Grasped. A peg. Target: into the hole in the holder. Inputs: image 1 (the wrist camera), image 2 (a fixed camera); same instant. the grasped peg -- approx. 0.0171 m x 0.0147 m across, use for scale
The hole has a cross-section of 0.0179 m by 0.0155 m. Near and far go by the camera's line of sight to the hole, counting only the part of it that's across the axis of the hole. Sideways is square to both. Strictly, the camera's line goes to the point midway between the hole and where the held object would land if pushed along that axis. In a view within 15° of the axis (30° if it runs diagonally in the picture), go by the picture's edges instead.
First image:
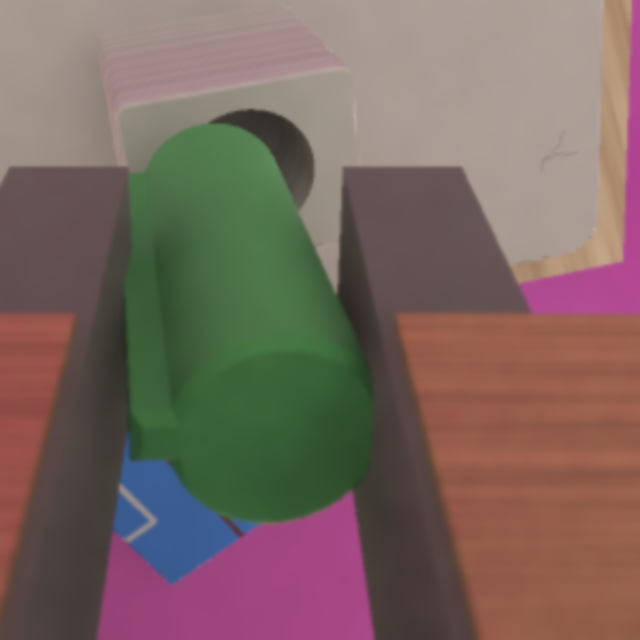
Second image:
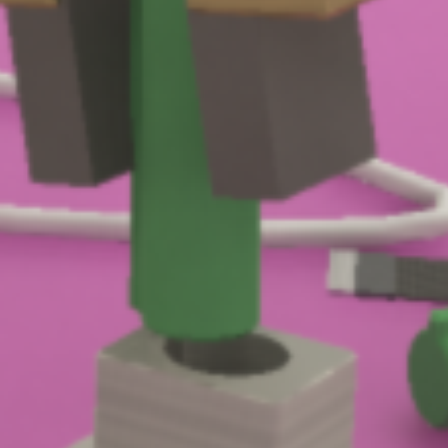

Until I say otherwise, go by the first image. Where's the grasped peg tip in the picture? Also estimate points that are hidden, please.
(211, 186)

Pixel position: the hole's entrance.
(246, 175)

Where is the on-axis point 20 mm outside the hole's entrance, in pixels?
(291, 263)

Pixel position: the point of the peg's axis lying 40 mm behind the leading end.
(269, 400)

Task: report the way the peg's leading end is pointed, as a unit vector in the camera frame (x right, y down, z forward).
[-0.12, -0.31, 0.94]

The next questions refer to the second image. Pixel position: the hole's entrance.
(226, 351)

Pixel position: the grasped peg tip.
(199, 325)

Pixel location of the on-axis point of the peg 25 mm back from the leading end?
(201, 131)

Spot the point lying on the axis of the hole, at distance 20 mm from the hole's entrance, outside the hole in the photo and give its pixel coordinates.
(233, 200)

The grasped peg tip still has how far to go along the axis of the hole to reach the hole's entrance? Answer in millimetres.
2 mm

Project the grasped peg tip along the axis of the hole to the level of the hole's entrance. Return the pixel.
(198, 342)

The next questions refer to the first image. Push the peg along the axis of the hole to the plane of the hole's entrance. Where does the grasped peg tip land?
(207, 178)

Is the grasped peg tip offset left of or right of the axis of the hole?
Left

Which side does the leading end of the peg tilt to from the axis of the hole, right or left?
Right

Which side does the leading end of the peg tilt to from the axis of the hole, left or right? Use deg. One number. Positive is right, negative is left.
3

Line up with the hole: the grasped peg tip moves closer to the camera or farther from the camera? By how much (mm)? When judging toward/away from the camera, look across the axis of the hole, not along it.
Farther, 2 mm

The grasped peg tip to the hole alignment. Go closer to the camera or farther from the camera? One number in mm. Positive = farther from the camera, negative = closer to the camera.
2

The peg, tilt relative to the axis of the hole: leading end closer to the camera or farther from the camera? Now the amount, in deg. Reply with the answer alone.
Farther, 4 degrees

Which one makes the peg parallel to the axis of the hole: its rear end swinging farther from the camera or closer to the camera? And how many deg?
Farther, 4 degrees

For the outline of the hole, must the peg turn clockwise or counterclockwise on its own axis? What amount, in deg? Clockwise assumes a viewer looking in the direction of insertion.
Counterclockwise, 10 degrees

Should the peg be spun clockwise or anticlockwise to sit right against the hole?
anticlockwise

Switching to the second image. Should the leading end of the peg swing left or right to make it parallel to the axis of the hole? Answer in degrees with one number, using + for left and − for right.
2

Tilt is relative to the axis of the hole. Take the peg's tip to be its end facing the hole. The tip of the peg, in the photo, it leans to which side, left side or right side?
right
